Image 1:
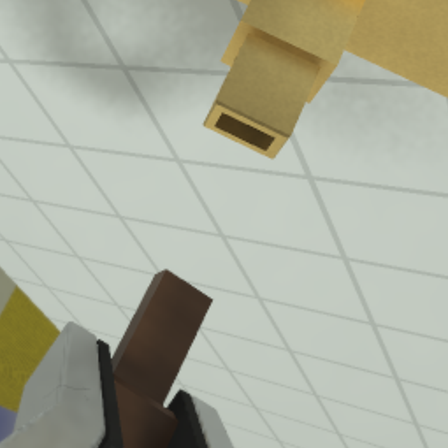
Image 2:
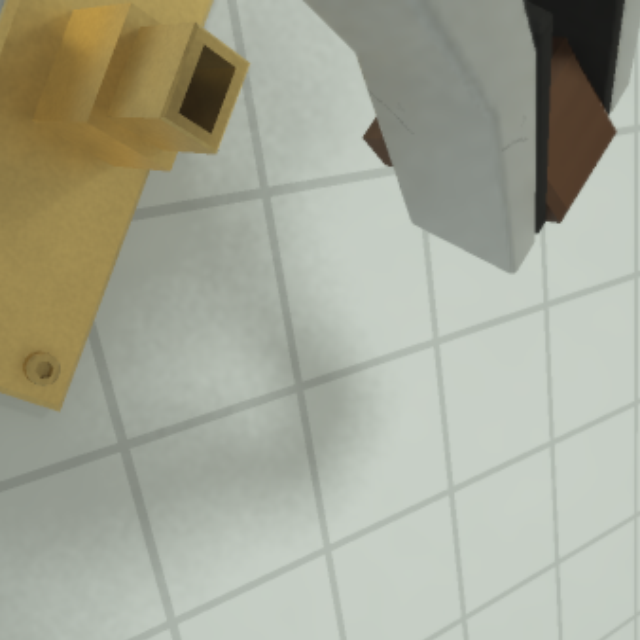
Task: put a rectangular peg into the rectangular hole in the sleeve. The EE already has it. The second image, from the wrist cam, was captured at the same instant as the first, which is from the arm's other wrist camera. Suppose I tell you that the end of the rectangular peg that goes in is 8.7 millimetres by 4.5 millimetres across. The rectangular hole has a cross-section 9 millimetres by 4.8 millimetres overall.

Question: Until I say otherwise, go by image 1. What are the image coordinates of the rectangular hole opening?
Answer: (244,132)
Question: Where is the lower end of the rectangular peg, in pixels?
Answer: (183,286)
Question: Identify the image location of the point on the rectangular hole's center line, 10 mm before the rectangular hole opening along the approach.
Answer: (220,183)
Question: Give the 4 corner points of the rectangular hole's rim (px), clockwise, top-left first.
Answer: (222,112), (275,137), (265,151), (214,126)
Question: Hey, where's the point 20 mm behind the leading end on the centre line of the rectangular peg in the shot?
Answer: (126,401)
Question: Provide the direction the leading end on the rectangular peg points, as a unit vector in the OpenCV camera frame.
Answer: [0.47, -0.77, 0.42]
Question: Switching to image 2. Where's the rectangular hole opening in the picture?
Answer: (207,89)
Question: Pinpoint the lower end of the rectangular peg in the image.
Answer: (393,122)
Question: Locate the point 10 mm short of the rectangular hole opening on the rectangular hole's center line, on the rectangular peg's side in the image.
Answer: (251,89)
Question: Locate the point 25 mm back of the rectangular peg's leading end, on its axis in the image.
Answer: (546,132)
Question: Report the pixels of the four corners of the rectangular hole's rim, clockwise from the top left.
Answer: (204,44), (236,67), (211,134), (178,112)
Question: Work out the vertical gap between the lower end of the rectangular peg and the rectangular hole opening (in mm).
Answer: 23.7 mm
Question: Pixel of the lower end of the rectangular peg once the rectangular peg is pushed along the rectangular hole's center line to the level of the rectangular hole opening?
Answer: (279,119)
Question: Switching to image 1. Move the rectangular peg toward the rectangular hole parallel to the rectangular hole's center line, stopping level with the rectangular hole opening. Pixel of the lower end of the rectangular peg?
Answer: (238,166)
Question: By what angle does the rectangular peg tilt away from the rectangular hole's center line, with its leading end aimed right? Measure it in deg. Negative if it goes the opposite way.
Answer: 2
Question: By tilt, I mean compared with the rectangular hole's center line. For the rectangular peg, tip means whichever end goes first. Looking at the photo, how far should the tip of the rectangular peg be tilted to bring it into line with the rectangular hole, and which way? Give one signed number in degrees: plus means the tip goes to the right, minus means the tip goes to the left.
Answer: -2°
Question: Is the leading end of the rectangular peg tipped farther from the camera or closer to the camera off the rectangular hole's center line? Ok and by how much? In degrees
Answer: Farther, 1 deg
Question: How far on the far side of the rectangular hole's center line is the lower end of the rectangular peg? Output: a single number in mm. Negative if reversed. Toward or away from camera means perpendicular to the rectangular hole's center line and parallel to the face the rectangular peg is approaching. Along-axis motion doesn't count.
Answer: 10.6
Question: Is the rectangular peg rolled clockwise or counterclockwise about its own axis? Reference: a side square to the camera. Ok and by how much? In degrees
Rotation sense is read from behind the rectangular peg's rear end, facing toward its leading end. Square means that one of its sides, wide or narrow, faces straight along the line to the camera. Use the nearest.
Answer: Clockwise, 17 deg
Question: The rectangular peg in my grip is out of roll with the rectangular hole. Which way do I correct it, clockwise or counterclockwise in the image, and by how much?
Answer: Counterclockwise, by 13°.
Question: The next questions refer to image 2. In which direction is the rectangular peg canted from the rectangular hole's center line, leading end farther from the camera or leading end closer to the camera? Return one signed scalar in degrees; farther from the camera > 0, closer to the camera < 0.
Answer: 1
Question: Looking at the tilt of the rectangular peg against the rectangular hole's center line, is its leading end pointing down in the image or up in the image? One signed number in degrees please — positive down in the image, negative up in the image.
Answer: -1
